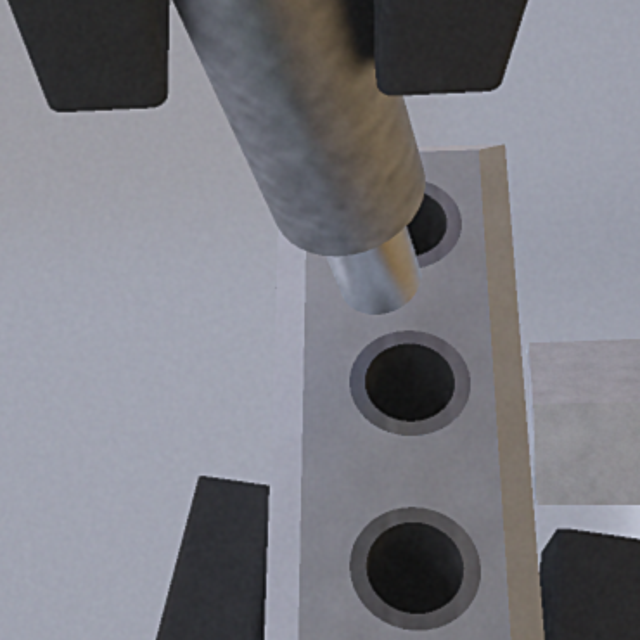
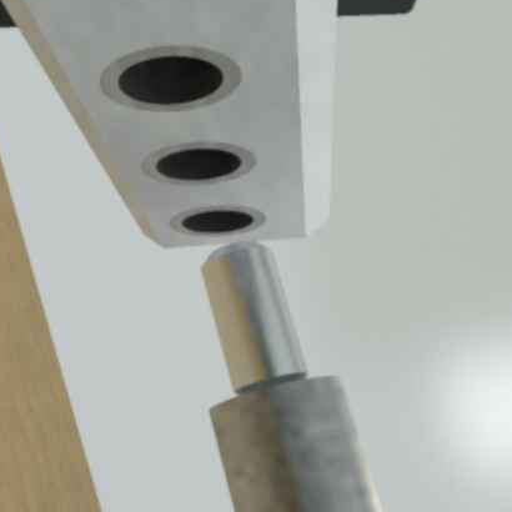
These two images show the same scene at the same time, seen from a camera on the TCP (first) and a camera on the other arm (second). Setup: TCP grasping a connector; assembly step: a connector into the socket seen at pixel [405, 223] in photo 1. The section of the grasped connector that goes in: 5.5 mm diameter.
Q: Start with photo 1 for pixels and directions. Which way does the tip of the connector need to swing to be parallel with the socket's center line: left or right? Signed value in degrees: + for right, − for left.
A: -12

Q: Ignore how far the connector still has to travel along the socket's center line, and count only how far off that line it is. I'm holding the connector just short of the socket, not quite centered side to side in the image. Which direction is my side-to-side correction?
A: Rightward.

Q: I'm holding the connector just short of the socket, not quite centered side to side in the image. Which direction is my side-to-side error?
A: Leftward.

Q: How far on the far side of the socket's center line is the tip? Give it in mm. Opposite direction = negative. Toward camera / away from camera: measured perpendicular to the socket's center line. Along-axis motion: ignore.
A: -9.0

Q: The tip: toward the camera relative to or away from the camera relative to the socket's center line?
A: Toward

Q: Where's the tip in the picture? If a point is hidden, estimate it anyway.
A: [382, 286]

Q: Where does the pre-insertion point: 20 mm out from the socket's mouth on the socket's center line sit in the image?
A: [412, 35]

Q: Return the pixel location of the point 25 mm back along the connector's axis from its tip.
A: [288, 33]

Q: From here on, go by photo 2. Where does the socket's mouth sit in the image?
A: [217, 221]

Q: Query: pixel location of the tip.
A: [233, 250]

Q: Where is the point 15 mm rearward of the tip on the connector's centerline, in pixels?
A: [290, 451]

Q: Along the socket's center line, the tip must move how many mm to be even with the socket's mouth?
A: 5.3 mm

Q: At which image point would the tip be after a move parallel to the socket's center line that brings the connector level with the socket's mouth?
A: [229, 183]

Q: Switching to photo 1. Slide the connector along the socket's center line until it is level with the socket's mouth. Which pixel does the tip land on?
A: [382, 326]
